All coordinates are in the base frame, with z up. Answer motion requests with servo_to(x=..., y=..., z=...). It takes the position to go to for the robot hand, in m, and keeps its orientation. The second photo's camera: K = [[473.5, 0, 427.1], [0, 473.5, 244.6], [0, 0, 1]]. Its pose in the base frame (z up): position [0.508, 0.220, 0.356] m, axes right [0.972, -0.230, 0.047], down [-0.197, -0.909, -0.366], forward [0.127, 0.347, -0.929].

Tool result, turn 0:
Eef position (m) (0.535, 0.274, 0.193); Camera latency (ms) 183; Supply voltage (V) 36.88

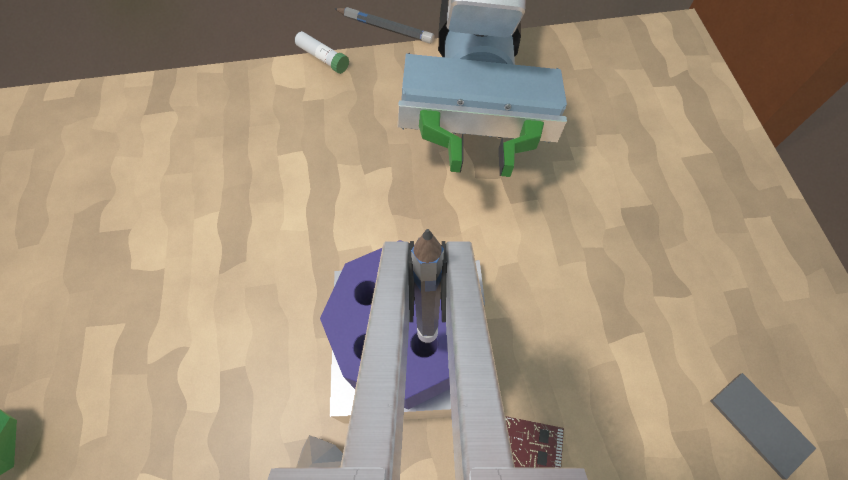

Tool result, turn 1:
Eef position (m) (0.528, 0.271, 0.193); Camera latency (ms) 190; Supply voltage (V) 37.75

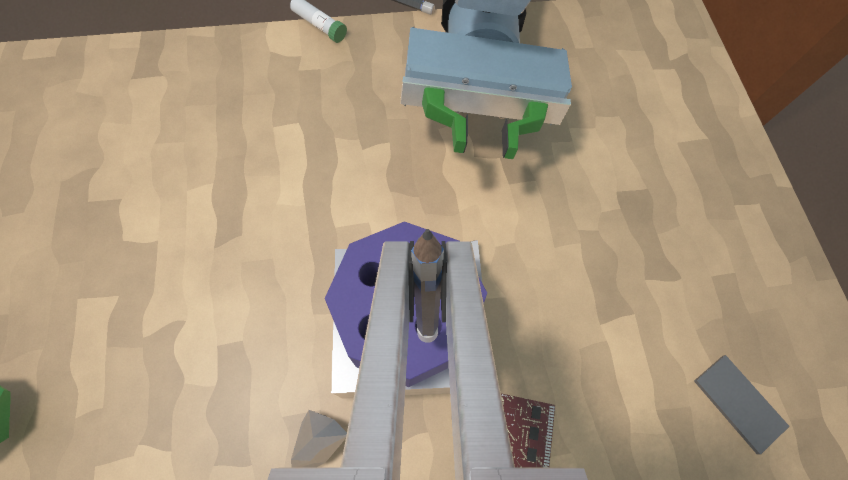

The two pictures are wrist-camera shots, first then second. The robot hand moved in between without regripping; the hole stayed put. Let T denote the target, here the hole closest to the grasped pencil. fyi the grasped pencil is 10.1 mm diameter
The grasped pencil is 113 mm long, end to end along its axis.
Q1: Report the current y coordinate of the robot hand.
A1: 0.271 m
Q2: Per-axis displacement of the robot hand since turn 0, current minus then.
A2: (-0.007, -0.003, 0.000)
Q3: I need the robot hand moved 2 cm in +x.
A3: servo_to(x=0.548, y=0.271, z=0.193)
